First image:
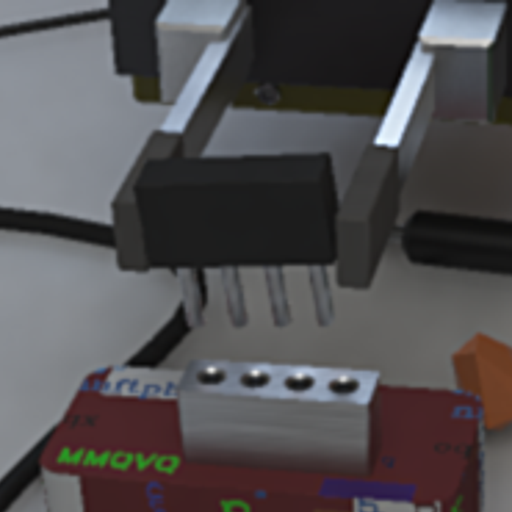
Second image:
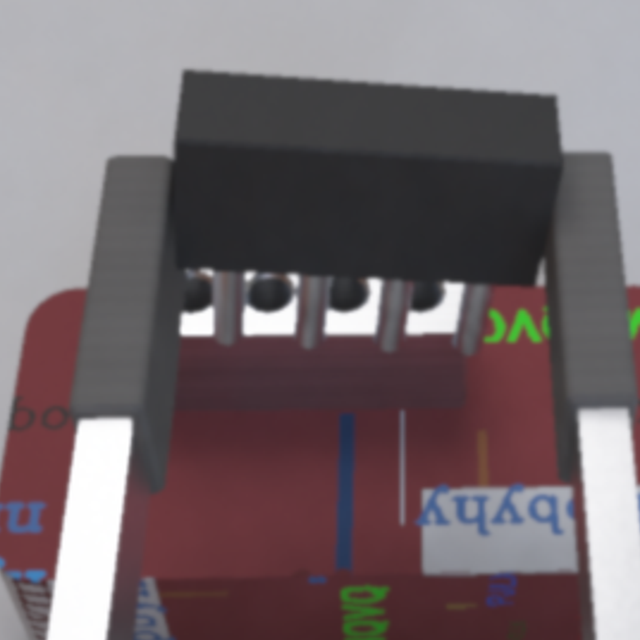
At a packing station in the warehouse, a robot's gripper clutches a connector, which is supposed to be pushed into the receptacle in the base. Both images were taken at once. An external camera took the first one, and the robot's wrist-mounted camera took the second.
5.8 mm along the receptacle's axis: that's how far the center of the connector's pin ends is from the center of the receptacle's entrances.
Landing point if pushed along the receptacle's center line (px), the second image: (351, 368)
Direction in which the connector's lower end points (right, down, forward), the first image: [0.18, 0.75, 0.64]
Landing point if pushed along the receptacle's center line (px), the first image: (263, 350)
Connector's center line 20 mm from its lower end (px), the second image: (363, 203)
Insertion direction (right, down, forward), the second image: [-0.07, 0.62, 0.78]

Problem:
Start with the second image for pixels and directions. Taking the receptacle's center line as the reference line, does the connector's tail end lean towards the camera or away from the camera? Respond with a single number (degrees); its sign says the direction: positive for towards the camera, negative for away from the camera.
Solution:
-4

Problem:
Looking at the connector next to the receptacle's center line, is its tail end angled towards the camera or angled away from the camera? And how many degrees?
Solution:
4° away
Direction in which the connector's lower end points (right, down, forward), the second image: [-0.15, 0.67, 0.73]
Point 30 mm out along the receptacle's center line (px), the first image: (266, 228)
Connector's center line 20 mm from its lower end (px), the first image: (242, 226)
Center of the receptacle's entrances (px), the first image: (277, 381)
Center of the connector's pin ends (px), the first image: (261, 322)
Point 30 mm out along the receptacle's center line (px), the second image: (291, 103)

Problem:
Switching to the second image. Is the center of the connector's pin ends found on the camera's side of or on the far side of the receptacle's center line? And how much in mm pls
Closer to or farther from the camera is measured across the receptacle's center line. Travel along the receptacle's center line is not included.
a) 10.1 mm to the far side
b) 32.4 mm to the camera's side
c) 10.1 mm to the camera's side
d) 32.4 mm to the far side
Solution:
c

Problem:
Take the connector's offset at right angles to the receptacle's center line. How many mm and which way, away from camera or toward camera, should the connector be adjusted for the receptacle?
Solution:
10.1 mm away from the camera.

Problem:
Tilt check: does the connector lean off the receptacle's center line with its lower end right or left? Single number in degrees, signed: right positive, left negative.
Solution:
-5

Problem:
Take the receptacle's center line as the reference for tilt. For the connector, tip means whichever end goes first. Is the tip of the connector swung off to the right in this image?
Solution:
No.
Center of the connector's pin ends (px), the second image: (349, 337)

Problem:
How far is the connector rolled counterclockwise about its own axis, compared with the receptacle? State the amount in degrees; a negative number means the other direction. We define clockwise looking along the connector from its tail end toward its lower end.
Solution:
0

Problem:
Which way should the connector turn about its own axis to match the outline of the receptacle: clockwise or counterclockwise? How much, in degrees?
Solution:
0°
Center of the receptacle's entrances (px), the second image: (306, 292)

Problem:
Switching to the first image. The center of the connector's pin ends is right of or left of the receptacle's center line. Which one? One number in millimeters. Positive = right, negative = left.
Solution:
-2.1

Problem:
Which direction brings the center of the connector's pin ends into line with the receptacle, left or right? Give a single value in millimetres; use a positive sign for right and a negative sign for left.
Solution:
2.1
